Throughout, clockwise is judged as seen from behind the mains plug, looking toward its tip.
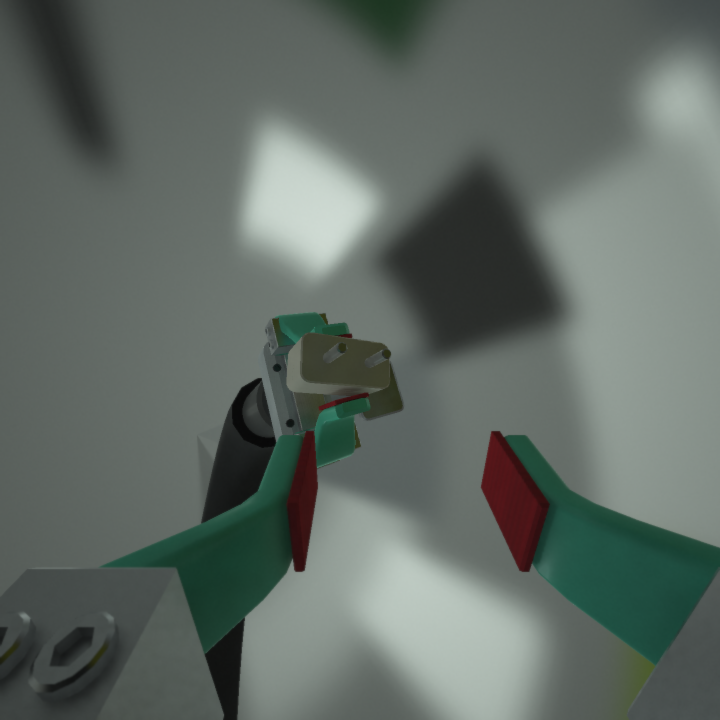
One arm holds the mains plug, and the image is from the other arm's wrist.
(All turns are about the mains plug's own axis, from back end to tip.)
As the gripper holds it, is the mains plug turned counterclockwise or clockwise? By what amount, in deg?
Counterclockwise, 17°
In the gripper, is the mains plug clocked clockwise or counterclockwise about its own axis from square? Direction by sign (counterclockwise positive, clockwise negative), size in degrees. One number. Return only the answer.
17
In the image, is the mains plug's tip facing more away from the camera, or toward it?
Toward
